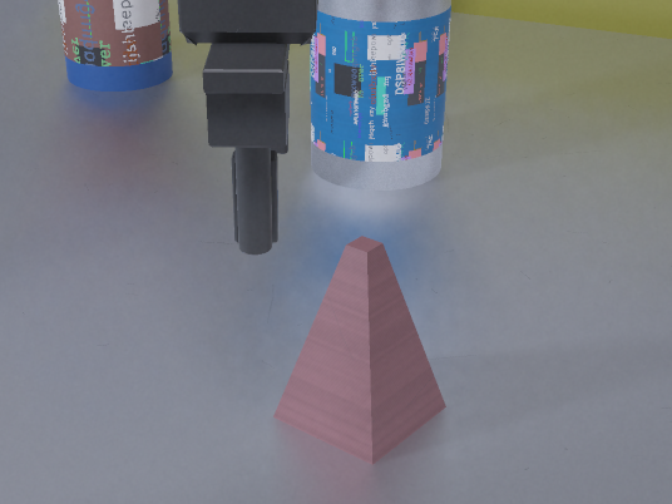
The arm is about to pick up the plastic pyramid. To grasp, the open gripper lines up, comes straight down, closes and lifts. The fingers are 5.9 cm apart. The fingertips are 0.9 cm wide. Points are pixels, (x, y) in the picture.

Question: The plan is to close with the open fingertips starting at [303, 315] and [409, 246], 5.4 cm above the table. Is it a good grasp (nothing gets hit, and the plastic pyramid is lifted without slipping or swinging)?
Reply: Yes.
